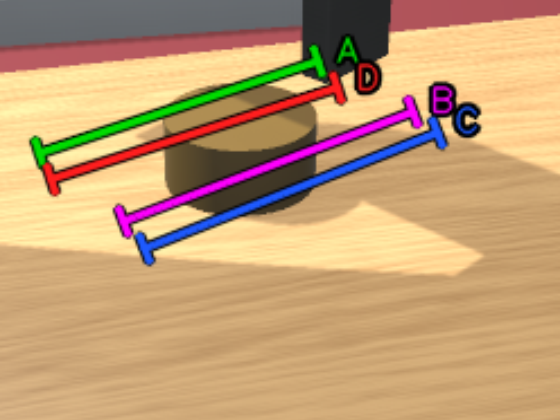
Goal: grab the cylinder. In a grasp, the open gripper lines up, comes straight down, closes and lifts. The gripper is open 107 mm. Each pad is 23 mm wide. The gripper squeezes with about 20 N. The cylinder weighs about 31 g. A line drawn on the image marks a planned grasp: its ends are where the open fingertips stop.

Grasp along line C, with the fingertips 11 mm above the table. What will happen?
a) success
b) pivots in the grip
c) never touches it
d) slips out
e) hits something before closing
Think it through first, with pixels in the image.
Open fingertips: [144, 248] and [437, 132]
Way in: clear.
The fingers overlap it by 10 mm from their tips.
They meet a corner or a slope.
That's too steep for friction to hold.
Answer: d
